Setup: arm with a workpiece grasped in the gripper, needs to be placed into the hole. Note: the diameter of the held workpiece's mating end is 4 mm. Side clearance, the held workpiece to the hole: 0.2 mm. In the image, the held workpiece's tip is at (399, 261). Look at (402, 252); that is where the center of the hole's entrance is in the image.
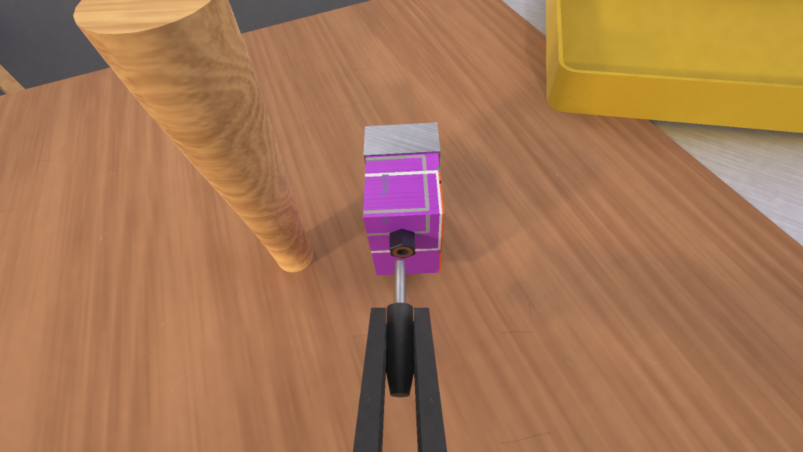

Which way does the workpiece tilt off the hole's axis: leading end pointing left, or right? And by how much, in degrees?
1° right
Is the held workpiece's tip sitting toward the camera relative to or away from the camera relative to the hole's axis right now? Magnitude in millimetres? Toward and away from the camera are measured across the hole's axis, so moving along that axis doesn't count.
1 mm away
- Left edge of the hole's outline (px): (396, 252)
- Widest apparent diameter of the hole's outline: 12 px
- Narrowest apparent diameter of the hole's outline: 6 px
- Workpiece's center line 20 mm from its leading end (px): (399, 313)
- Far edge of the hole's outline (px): (402, 255)
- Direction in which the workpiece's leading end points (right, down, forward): [0.00, -0.81, 0.58]
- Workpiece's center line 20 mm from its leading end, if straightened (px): (400, 313)
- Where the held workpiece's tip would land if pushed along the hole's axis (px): (399, 254)
